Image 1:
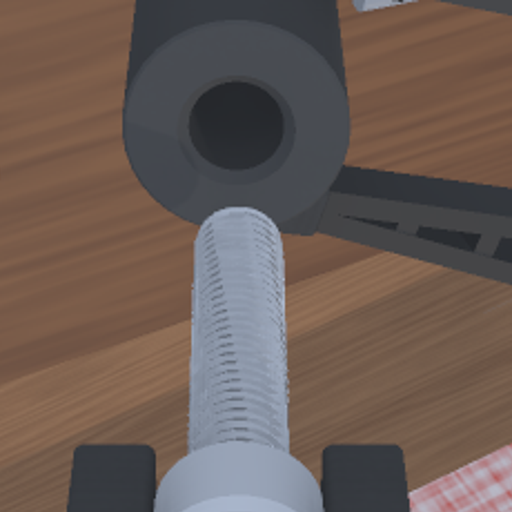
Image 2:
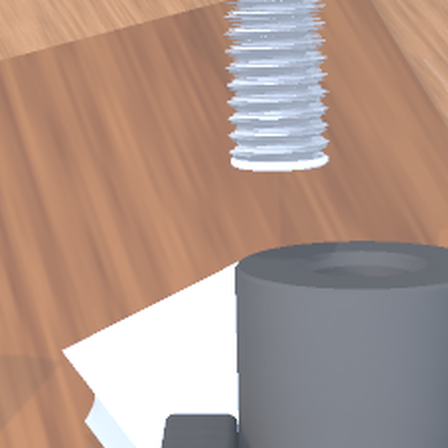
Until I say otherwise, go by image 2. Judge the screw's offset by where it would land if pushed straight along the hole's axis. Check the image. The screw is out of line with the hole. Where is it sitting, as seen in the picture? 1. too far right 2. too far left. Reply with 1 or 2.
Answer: 2

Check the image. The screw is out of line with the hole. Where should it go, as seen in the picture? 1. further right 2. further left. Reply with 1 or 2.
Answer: 1

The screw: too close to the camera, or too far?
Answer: Too close

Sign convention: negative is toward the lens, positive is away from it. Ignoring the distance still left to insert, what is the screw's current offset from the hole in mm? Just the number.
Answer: -2.7
